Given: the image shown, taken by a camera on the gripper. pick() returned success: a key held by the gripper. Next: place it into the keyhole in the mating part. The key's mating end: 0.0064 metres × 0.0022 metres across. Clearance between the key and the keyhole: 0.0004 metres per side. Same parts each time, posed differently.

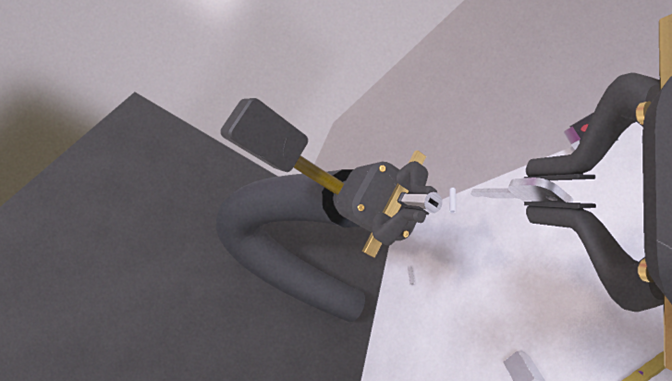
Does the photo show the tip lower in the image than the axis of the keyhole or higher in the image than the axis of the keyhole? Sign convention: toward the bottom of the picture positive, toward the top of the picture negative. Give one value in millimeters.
-6
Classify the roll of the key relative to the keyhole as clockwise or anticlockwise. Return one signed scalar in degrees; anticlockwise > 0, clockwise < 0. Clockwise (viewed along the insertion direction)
1
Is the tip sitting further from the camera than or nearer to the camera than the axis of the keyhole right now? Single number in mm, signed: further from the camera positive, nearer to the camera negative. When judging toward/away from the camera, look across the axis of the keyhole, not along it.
6
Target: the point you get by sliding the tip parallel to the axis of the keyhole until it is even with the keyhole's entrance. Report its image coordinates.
[442, 193]
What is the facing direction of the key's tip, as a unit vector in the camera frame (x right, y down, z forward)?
[-0.39, 0.02, 0.92]

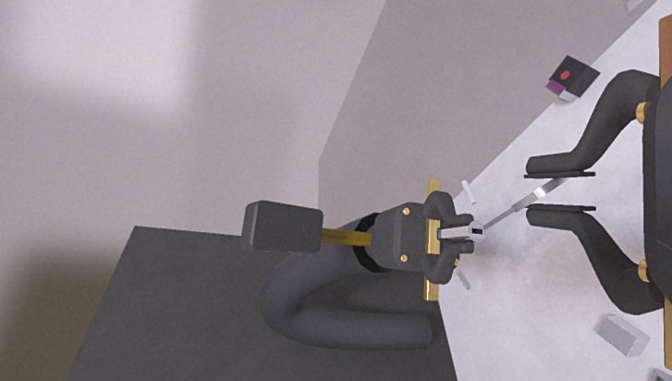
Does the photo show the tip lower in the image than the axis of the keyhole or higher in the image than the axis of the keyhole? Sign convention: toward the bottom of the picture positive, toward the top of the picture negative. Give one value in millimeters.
-2
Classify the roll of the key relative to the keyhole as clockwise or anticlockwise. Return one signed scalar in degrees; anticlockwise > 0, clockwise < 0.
32
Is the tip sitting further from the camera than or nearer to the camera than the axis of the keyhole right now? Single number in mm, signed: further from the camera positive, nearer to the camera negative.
-8
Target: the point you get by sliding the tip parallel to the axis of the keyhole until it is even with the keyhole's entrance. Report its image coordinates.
[464, 229]
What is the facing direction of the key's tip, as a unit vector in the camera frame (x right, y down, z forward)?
[-0.25, 0.47, 0.85]

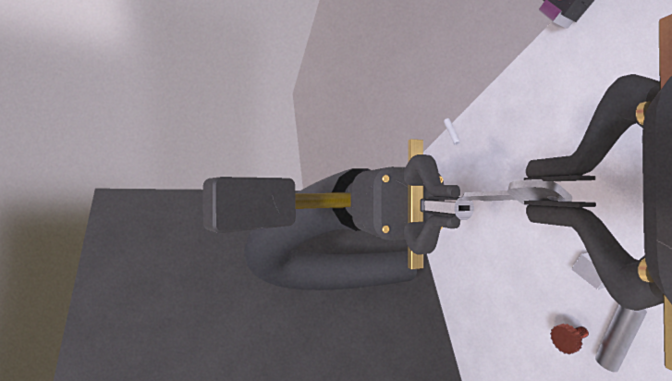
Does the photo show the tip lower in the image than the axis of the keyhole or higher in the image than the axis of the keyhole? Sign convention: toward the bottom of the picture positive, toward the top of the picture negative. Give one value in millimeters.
-5
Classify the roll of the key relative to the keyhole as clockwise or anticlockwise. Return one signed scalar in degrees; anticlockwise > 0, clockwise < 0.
-26
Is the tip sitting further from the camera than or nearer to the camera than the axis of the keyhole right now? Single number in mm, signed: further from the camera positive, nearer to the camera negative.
-1
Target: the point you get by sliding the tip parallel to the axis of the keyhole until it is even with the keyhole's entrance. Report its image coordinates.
[462, 197]
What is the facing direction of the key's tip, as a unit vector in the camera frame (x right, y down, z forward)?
[-0.52, 0.06, 0.85]

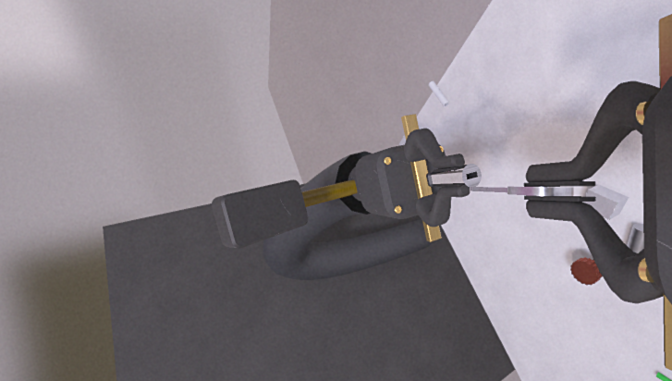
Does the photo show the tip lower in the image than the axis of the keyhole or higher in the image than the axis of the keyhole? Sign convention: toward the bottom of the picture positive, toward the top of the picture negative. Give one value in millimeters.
7
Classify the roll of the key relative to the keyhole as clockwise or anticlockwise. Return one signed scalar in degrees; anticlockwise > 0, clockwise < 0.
-13
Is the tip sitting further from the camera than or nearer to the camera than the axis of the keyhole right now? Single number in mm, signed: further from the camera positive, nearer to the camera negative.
-1
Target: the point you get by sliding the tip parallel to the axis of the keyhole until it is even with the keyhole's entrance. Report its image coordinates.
[471, 188]
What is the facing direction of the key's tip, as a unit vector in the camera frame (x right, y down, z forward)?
[-0.40, -0.01, 0.92]

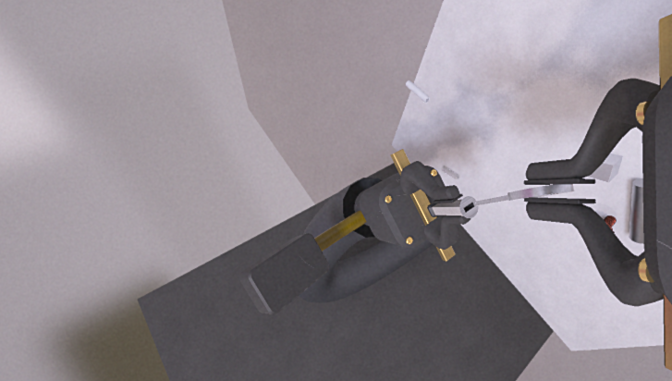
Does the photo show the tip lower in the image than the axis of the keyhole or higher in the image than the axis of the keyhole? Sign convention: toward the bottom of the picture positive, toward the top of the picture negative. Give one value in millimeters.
-2
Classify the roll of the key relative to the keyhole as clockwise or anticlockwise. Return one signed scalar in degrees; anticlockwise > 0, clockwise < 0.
-23
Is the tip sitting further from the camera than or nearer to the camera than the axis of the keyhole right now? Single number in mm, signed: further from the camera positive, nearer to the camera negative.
-3
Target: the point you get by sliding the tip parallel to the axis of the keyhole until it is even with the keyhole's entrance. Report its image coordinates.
[463, 203]
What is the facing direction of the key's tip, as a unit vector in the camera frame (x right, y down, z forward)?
[-0.33, 0.17, 0.93]

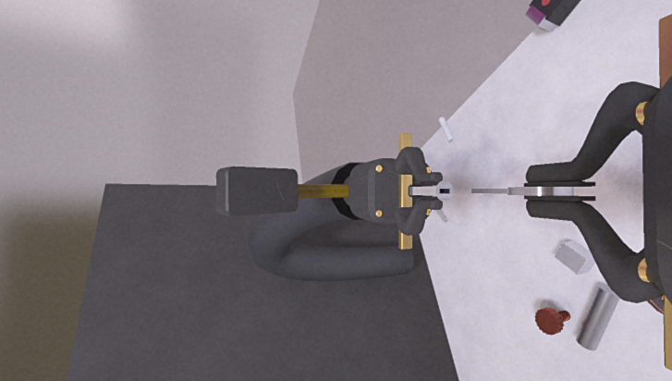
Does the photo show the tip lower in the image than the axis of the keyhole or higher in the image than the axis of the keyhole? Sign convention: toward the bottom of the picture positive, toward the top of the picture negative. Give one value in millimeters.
0
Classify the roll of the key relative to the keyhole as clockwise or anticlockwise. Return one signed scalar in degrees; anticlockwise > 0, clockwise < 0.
0
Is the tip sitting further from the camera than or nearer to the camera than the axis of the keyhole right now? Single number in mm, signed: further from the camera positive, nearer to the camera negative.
0
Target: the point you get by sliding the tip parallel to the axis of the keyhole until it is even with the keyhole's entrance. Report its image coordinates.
[444, 191]
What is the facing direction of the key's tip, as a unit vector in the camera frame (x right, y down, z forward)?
[-0.39, 0.02, 0.92]

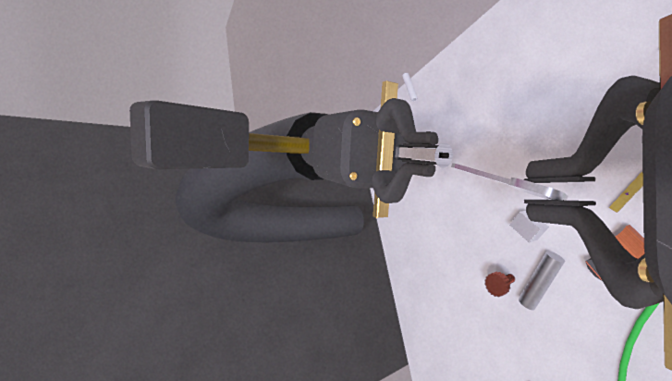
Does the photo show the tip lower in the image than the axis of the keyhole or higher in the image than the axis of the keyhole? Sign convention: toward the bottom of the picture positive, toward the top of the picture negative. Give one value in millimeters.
5
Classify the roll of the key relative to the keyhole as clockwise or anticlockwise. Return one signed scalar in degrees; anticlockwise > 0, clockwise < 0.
-13
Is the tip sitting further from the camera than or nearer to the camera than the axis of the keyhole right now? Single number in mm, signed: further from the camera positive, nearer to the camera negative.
0
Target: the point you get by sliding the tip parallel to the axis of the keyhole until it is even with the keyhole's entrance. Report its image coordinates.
[443, 164]
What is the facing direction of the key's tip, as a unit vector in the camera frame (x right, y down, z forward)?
[-0.71, -0.29, 0.65]

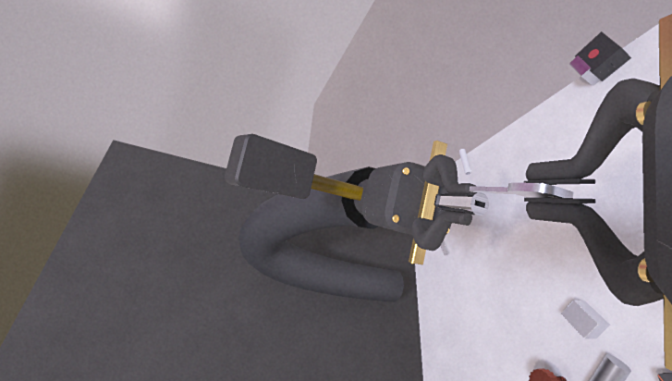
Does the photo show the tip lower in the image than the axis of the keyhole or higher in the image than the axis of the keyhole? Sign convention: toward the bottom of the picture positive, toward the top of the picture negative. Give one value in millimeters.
-7
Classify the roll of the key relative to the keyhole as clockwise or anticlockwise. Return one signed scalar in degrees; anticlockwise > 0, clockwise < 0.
2
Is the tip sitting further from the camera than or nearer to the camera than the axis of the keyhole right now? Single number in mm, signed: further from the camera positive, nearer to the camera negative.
-9
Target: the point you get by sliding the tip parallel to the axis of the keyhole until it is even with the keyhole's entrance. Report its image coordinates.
[466, 189]
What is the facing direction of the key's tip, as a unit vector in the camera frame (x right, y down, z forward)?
[-0.42, -0.01, 0.91]
